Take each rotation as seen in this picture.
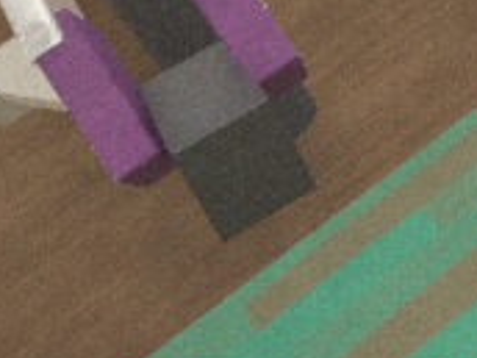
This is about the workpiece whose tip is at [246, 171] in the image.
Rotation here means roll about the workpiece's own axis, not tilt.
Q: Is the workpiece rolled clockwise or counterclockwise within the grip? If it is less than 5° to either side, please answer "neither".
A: Clockwise

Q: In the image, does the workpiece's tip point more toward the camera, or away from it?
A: Toward

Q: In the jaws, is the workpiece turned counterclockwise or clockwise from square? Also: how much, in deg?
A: 6° clockwise
